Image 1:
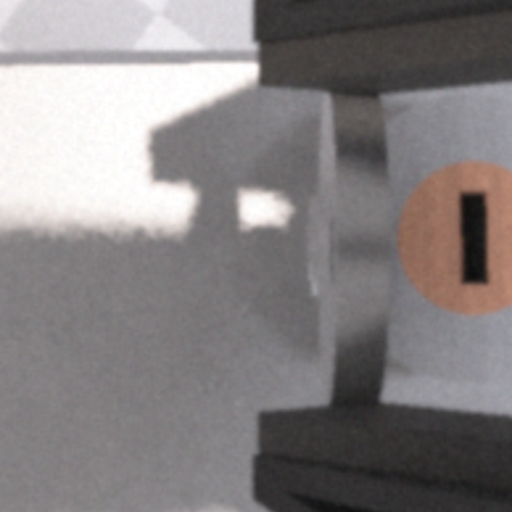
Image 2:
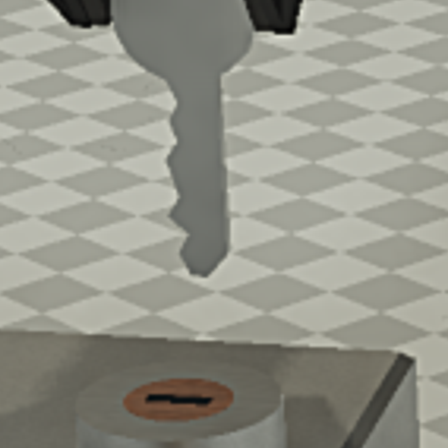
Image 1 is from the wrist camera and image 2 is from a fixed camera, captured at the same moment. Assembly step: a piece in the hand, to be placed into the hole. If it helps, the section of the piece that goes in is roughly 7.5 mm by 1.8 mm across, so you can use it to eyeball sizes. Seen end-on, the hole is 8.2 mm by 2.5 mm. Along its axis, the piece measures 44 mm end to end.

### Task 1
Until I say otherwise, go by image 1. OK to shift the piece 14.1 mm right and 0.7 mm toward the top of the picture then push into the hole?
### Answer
Yes. It's already straight, so go ahead.
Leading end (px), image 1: [319, 246]
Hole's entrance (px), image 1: [474, 238]
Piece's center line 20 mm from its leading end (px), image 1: [335, 247]
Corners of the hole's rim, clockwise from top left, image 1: [458, 191], [487, 191], [489, 284], [460, 285]
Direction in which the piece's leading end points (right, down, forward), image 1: [-0.12, 0.00, 0.99]
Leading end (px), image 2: [201, 274]
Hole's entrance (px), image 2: [178, 399]
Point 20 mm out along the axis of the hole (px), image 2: [168, 244]
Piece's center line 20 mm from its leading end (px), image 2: [192, 121]
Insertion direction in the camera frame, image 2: [0.07, 0.97, 0.25]
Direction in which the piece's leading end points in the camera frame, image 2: [0.07, 0.97, 0.25]
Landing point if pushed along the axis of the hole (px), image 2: [206, 356]
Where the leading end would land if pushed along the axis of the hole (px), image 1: [312, 246]
